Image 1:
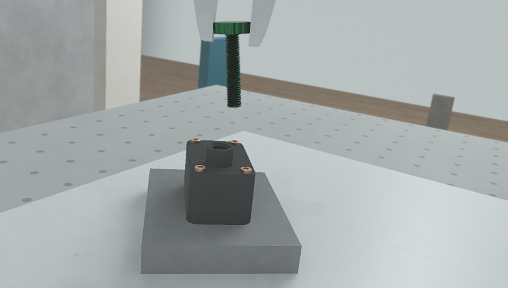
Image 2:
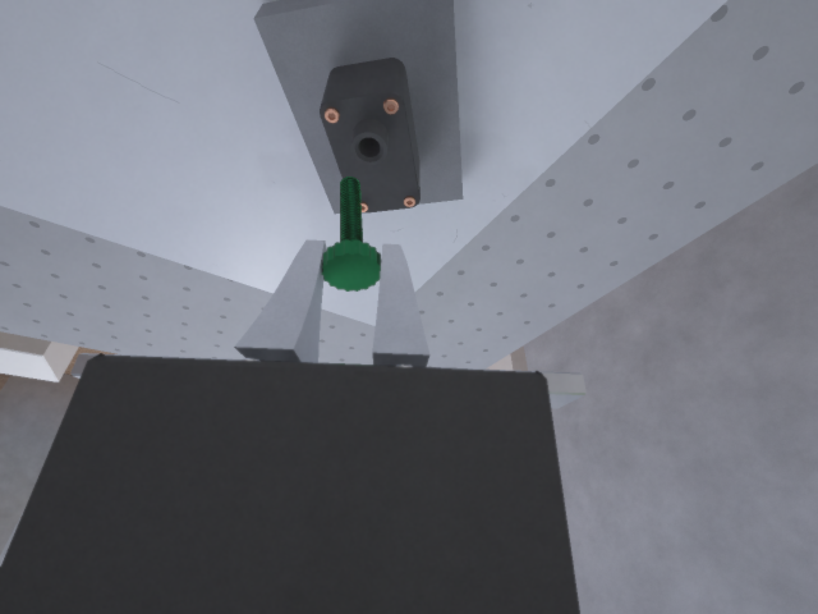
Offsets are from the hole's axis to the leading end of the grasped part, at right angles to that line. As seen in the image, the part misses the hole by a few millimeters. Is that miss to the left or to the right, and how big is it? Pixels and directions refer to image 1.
To the right, 5.6 mm

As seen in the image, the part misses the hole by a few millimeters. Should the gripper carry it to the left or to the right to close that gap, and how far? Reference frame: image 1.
To the left, 5.6 mm

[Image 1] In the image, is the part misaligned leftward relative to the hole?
No

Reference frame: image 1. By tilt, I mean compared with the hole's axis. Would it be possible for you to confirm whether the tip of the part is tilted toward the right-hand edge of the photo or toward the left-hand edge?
It is tilted toward the right-hand edge.

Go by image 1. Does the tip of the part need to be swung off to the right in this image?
No.
